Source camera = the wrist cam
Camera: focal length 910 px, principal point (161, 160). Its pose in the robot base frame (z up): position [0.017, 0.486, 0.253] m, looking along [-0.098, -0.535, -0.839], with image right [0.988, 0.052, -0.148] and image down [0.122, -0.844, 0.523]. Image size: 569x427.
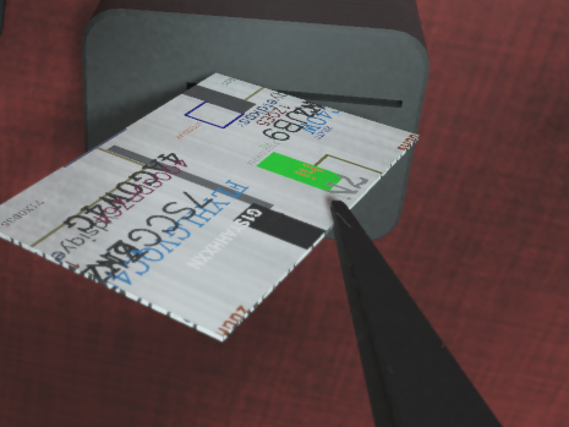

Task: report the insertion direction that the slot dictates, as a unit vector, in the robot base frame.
[0.00, 0.00, -1.00]
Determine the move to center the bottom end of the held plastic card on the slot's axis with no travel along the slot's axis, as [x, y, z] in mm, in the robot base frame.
[-4.2, -5.5, 0.0]
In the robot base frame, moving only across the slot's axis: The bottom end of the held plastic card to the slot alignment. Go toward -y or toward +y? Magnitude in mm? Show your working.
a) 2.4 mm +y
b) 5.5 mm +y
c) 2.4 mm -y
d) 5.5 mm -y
Move to the right ≈ -4.7 mm, along [1.00, 0.10, 0.00]
Move away from the viewer ≈ 5.0 mm, along [0.10, -1.00, 0.00]
y: -4.7 × 0.1 + 5.0 × -1.0 = -5.5 mm
So: d
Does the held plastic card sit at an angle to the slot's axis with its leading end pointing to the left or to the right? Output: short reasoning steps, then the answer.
Leading end at (311, 103)
50 mm back along its center line: (200, 189)
If it were straight, that would be at (309, 224)
The difference has a component of 110.9 px to the left
At about 5.08 px/mm, that's 110.9 / 5.08 = 21.8 mm
Its tail end leans asin(21.8 / 50) = 26° that way, so its leading end points to the right
So: Right
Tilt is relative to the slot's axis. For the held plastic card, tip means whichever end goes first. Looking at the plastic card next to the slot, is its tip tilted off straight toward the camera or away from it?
Its tip is tilted off away from the camera.
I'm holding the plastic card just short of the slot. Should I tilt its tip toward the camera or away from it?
Toward the camera.
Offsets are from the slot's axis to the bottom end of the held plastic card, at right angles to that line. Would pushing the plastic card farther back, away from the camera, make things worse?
No
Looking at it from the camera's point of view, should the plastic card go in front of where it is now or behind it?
behind
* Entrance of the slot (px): (292, 94)
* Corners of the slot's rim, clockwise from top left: (187, 82), (401, 100), (400, 107), (187, 89)
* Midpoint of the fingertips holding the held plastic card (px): (163, 203)
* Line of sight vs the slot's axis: 28°
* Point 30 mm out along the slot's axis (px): (289, 155)
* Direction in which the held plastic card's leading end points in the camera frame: [0.57, -0.39, 0.73]
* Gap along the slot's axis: 14.0 mm
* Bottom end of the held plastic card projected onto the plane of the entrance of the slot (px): (312, 77)
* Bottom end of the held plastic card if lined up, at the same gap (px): (291, 121)
